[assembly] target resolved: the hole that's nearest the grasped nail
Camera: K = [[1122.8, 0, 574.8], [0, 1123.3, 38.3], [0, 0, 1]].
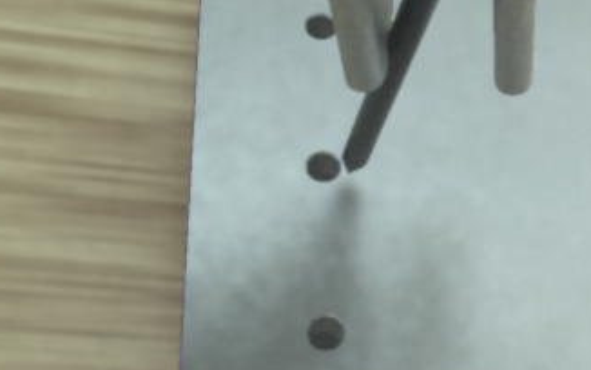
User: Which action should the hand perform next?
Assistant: Tilt the grasped nail's back end 4° left and 6° away from the camera, pivoting on its leading end. Move the grasped nail 3.9 mm left and 1.4 mm away from the camera. Then guide it straight in.
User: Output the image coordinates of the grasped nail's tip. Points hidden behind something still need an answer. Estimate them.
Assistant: (349, 171)
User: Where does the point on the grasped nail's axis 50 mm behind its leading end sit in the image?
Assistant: (416, 9)
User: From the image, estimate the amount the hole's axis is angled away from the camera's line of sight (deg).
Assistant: 29°
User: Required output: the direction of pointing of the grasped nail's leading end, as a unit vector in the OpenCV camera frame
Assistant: [-0.32, 0.46, 0.83]
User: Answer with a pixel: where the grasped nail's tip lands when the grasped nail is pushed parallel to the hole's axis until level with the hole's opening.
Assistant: (347, 178)
